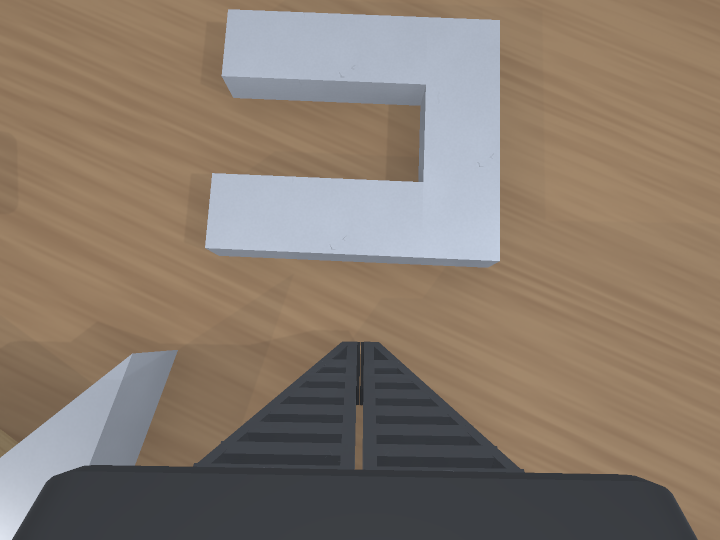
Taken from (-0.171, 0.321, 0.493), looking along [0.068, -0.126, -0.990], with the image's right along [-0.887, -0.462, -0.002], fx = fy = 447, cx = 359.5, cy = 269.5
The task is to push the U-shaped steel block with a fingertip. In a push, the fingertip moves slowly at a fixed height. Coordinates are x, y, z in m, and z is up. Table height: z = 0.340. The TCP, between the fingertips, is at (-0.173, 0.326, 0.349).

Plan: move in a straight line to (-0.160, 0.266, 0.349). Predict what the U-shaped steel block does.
It slides, and turns counterclockwise by about 10° (seen from above).

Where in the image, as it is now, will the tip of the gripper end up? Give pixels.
(406, 170)

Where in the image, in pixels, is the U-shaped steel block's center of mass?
(373, 139)

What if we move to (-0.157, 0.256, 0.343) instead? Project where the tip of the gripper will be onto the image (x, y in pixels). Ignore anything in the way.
(411, 149)
